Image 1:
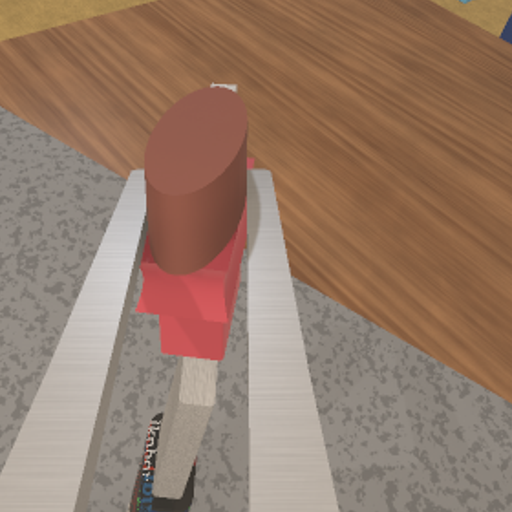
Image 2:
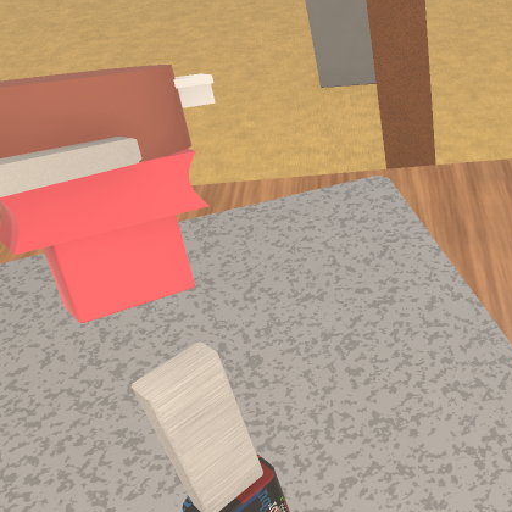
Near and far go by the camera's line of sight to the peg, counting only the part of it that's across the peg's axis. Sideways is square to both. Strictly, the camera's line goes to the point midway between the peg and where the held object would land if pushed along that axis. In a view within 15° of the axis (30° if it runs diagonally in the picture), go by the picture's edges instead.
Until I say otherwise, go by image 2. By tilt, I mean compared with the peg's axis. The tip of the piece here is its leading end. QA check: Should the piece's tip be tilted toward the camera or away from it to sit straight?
The tip should be tilted 14° away from the camera.
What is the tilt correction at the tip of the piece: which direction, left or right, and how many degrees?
Right, 6°
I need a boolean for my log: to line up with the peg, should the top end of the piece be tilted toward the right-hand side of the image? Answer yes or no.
no
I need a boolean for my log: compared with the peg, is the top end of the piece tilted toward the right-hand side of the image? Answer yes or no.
yes
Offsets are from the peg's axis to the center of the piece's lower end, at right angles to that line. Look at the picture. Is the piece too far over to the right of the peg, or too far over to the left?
left
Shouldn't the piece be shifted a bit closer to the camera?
Yes
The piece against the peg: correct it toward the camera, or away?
toward the camera
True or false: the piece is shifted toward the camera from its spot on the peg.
False
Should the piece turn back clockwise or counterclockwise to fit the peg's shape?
counterclockwise
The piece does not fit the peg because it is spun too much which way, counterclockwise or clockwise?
clockwise
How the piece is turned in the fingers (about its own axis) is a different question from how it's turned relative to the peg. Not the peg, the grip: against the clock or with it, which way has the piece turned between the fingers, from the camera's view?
with
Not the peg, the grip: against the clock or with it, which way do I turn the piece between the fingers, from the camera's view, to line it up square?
against
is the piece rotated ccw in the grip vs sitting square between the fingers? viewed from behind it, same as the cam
no
